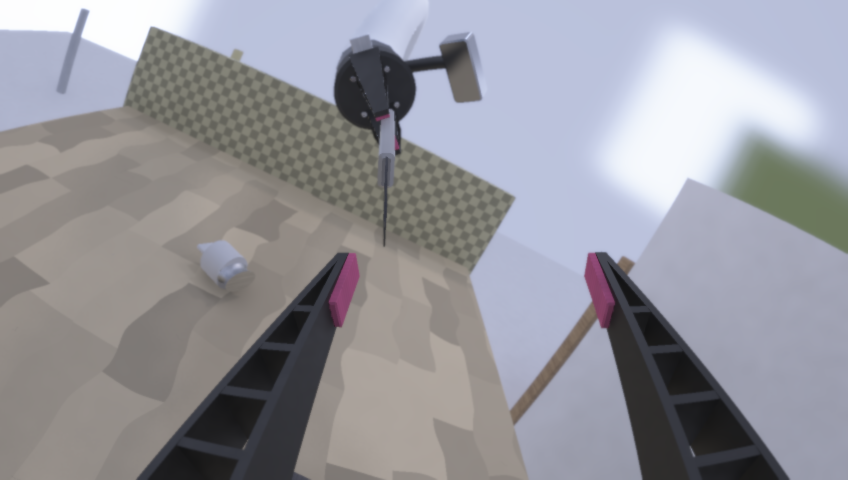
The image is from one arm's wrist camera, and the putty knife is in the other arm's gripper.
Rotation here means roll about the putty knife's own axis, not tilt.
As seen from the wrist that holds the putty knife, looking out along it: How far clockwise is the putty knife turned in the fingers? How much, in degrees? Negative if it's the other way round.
-18

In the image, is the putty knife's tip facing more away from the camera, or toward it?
toward

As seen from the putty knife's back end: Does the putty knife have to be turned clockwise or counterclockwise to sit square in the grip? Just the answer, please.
clockwise
